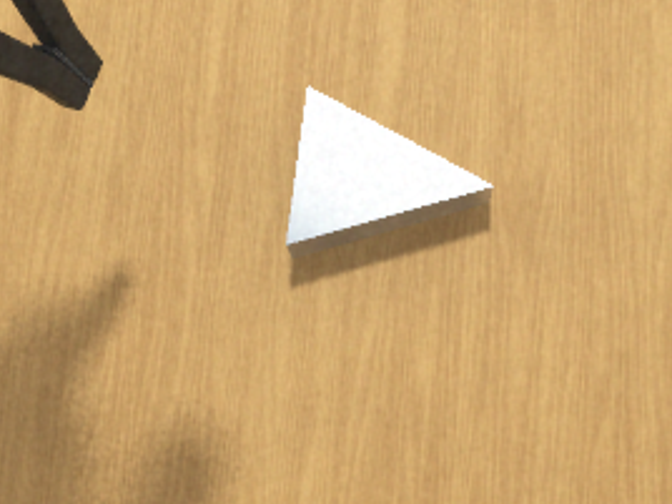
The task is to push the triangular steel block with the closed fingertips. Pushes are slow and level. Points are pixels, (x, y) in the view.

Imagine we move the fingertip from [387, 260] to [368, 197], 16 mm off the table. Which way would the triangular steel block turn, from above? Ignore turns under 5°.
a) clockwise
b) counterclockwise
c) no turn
c
